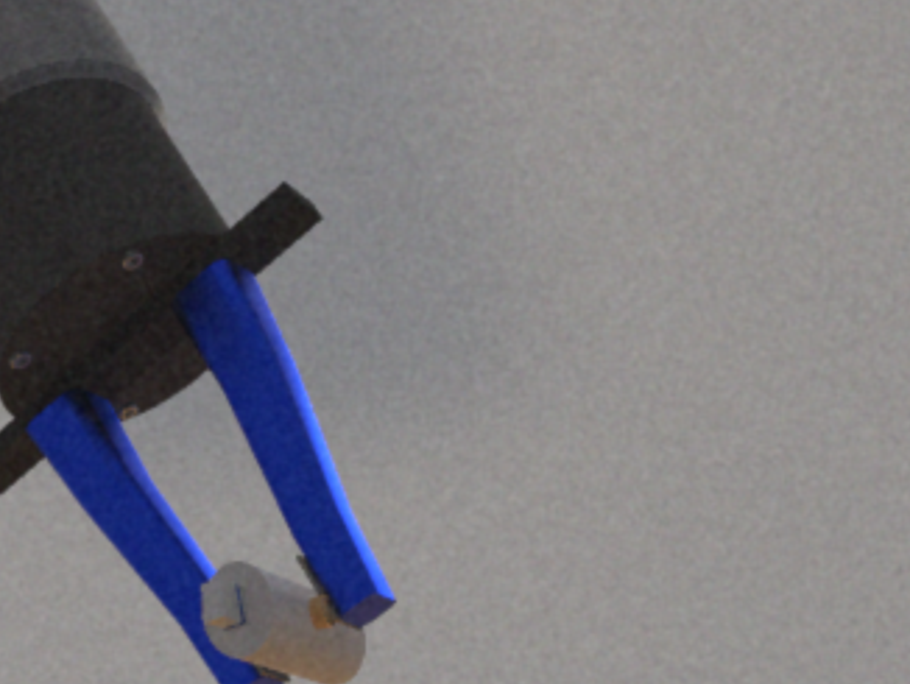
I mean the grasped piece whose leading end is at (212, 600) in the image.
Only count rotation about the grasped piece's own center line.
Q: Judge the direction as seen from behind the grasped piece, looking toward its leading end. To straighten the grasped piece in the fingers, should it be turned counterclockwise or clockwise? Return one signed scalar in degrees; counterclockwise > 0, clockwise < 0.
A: -19
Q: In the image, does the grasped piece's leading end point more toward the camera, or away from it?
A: toward
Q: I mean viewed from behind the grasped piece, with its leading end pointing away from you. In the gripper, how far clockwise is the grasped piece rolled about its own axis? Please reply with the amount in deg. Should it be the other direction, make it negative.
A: -19
